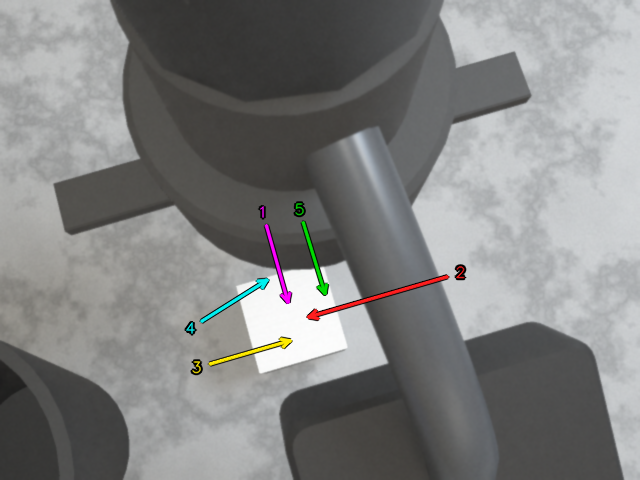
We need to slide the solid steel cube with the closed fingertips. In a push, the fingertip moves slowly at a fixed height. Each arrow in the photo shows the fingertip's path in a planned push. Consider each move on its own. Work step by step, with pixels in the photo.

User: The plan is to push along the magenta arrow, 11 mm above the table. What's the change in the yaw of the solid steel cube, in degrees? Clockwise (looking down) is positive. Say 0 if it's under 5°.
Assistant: Center of mass: [292, 320]
Path: [266, 225] to [287, 301]
The line of the push goes through the center of mass.
That leaves almost no lever to turn it.
Answer: 0

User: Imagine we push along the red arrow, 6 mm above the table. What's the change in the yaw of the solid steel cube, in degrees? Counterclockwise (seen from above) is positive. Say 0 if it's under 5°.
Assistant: Center of mass: [292, 320]
Path: [447, 276] to [309, 316]
The line of the push goes through the center of mass.
That leaves almost no lever to turn it.
Answer: 0
